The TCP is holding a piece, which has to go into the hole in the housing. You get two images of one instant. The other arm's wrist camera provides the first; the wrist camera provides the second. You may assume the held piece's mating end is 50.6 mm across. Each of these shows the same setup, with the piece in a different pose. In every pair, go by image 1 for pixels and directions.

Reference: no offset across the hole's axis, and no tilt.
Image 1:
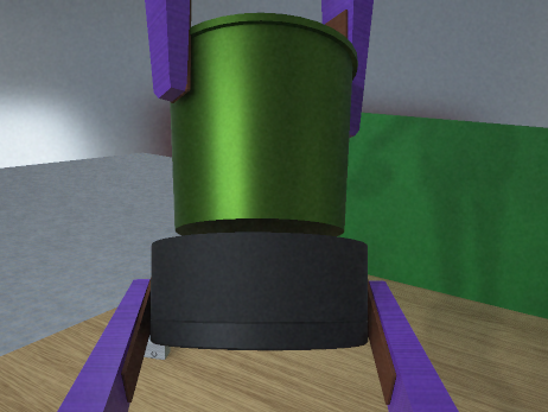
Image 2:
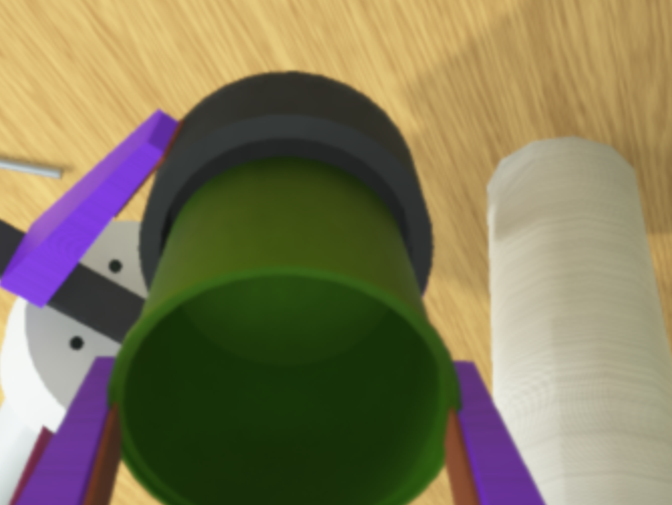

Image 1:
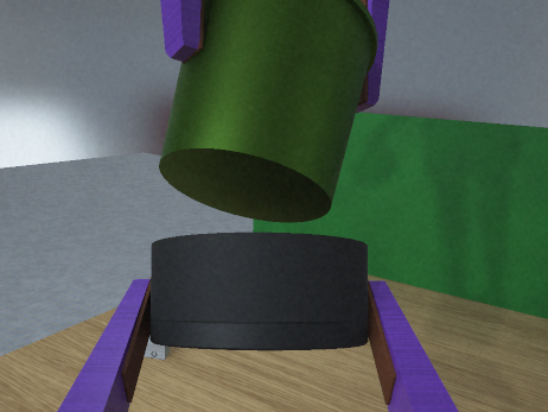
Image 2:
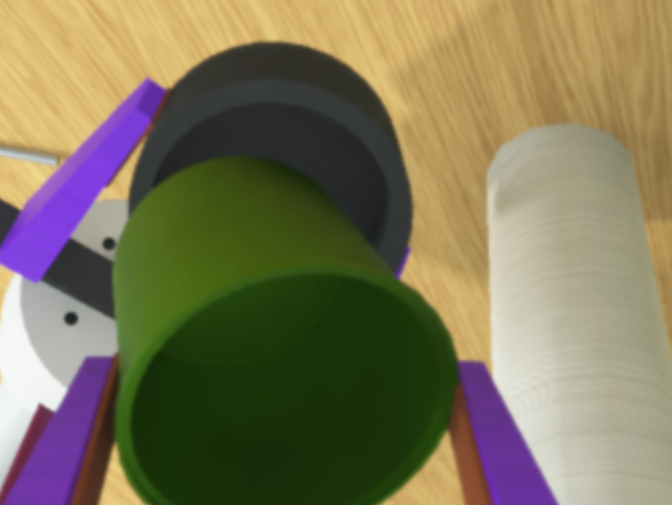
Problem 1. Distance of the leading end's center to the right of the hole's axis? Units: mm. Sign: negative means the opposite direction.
-4.4

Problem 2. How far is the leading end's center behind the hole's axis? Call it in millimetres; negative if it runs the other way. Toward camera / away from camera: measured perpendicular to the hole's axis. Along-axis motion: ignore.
-6.7

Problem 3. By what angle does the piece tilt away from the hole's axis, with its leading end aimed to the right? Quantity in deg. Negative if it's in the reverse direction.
-12

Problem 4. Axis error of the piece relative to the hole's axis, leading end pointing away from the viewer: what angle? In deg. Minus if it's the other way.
-8

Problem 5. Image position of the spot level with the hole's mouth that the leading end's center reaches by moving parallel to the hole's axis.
(244, 245)

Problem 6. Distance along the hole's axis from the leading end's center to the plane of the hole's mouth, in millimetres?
15.8 mm

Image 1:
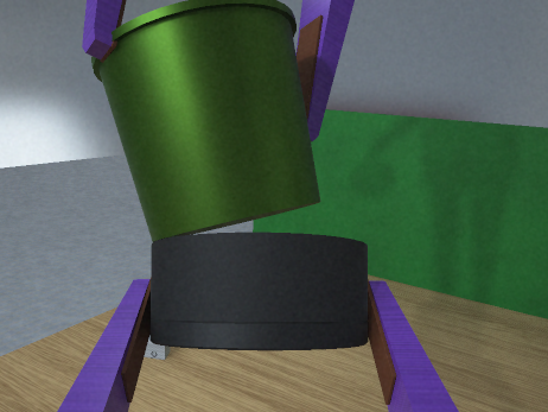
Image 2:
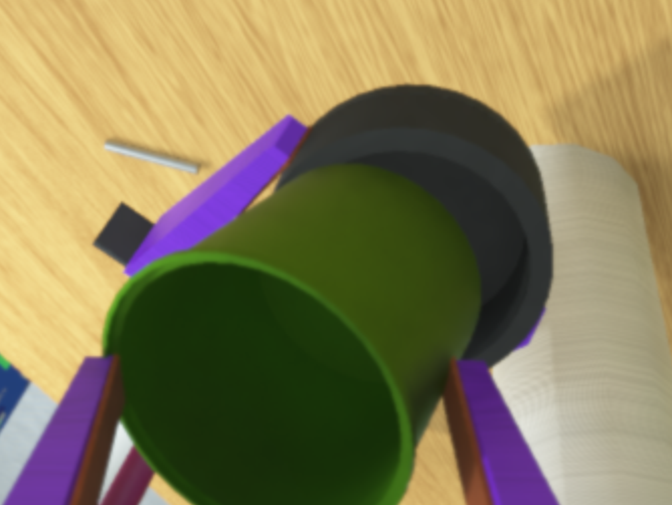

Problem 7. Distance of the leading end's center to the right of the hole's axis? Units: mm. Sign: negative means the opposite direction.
-6.8

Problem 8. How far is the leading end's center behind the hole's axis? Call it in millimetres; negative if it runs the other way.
-2.9

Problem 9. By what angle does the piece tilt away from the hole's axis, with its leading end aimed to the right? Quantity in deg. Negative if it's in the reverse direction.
14

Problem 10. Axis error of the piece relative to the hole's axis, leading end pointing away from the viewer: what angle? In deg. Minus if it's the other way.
8

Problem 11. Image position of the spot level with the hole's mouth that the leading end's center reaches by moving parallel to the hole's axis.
(236, 246)

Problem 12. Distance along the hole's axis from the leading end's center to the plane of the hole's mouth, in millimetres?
7.2 mm
